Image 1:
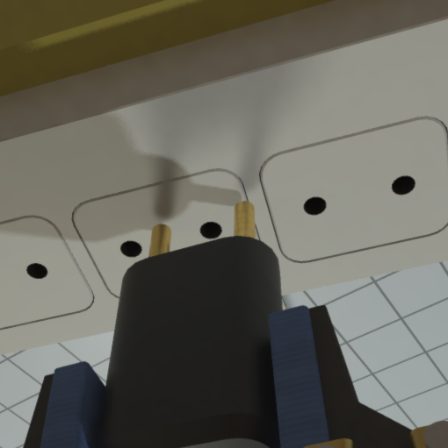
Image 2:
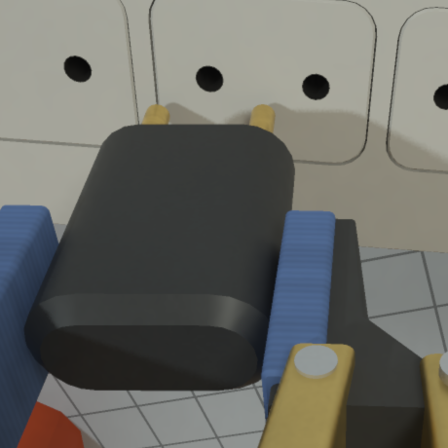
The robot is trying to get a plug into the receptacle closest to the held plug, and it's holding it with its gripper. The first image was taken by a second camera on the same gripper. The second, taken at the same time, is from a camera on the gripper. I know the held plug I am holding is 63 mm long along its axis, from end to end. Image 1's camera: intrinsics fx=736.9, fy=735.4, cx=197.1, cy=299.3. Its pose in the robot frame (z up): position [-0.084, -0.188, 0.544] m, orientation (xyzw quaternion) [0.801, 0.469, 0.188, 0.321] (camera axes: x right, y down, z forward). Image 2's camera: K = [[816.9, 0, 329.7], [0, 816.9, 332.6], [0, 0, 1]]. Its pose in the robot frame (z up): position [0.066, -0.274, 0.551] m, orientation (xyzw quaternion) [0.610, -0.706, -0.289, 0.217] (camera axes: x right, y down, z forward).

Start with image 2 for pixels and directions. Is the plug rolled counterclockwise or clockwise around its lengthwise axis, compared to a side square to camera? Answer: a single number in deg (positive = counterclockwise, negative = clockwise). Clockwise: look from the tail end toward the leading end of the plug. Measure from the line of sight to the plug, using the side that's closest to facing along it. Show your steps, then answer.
Across its leading end, its midline runs from (146, 114) to (275, 114)
Square to the camera, that would run from (147, 95) to (272, 132)
So it's rolled about 19° counterclockwise
Answer: +19

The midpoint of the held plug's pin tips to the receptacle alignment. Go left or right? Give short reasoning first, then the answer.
Leading end at (210, 114), receptacle at (262, 83)
Gap along the axis ≈ 2.6 mm
Pushed straight in, it lands at (213, 107)
Its miss has a component of 41.1 px left
Scale that way ≈ 5.64 px/mm
Offset = 41.1 / 5.64 = 7.3 mm
Answer: Right

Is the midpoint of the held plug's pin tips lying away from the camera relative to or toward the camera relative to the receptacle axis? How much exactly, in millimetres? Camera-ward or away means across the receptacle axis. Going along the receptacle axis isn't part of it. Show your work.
Image 2: leading end at (210, 114), receptacle at (262, 83)
Image 1: leading end at (202, 219), receptacle at (170, 239)
Let g be the gap along the axis, d the offset away from image 2's camera, and s the offset to the right in image 2
s ≈ -7.3 mm
In image 2 it looks 7.7 mm out along the axis: 0.44 g + 0.9 d + 0.05 s = 7.7
In image 1 it looks -4.8 mm out along the axis: 0.63 g - 0.77 d + 0.06 s = -4.8
Solving: g = 2.5 mm, d = 7.7 mm
Answer: Away, 7.7 mm

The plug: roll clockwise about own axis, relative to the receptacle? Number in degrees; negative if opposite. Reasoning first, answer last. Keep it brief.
Across its leading end, its midline runs from (146, 114) to (275, 114)
Matched to the receptacle, that would run from (146, 110) to (275, 117)
So it's rolled about 4° counterclockwise
Answer: -4

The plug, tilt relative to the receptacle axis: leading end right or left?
Left

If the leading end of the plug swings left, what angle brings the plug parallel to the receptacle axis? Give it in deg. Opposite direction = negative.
-2
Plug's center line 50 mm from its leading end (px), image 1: (193, 401)
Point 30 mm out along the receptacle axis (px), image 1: (166, 335)
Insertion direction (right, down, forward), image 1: [0.00, -0.69, 0.72]
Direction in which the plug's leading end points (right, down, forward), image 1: [0.03, -0.69, 0.72]
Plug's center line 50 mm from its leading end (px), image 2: (166, 291)
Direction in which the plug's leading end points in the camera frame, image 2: [0.01, -0.68, 0.74]
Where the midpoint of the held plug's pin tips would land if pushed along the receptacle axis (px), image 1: (202, 212)
